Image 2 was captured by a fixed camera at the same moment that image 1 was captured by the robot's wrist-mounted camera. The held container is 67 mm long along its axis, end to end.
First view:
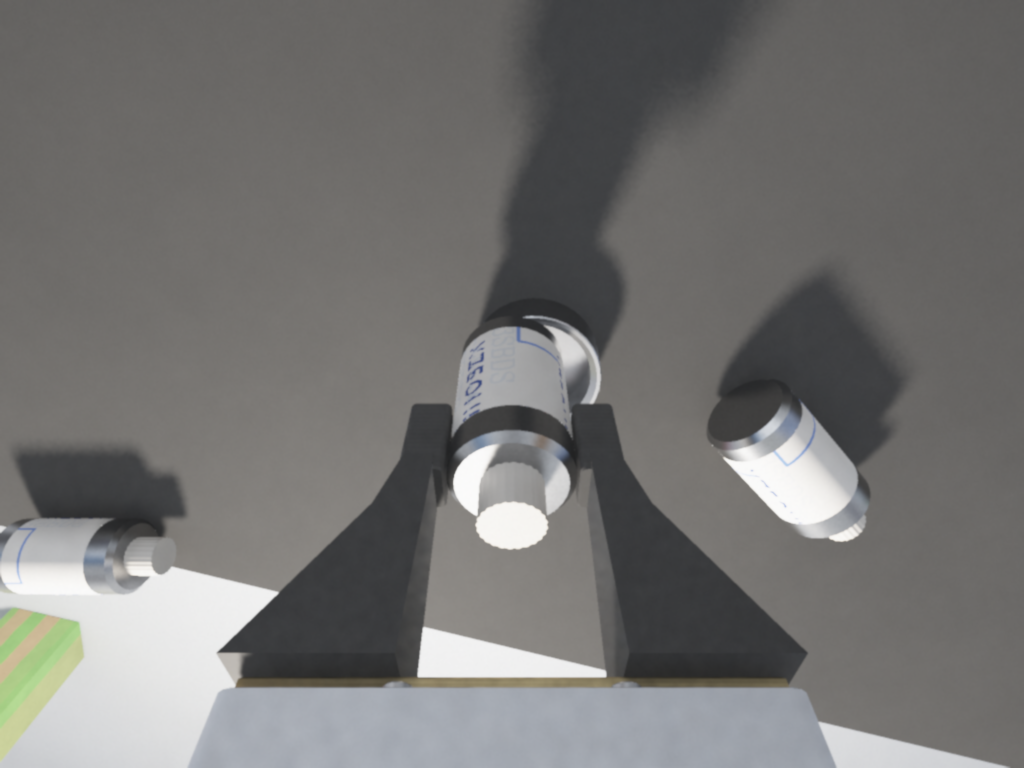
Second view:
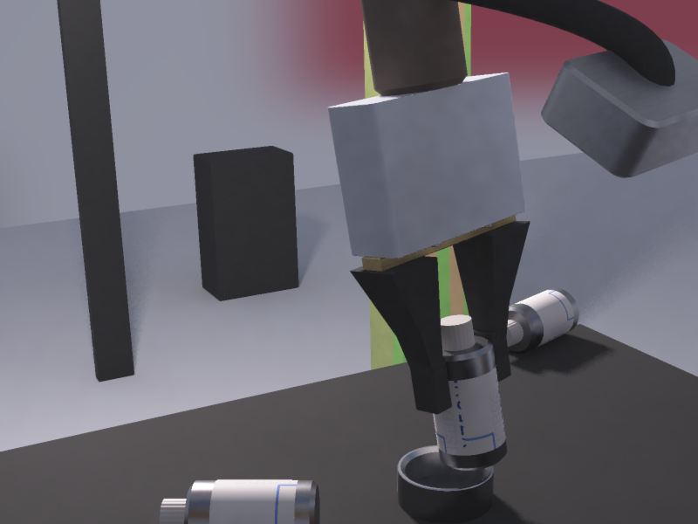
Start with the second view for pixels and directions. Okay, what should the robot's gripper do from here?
Swing the held container's back end 8.0° right and 2.8° to the near side, pivoting on its leading end. Move the held container 13.2 mm left. Then push it straight in.
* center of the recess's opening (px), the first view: (533,379)
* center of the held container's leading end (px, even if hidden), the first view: (512,356)
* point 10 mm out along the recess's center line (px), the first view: (533,394)
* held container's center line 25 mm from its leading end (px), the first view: (512,406)
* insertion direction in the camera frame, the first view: [0.05, -0.48, 0.88]
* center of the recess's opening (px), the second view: (445,466)
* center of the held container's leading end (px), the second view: (473,457)
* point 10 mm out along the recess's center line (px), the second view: (445,447)
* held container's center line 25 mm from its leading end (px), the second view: (466,407)
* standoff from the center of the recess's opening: 6.2 mm
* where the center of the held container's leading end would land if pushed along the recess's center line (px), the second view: (473,469)
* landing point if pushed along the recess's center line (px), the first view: (513,348)
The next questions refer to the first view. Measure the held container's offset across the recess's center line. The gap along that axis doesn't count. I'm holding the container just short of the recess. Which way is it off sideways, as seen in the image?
Left.
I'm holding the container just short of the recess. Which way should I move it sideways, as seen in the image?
Right.
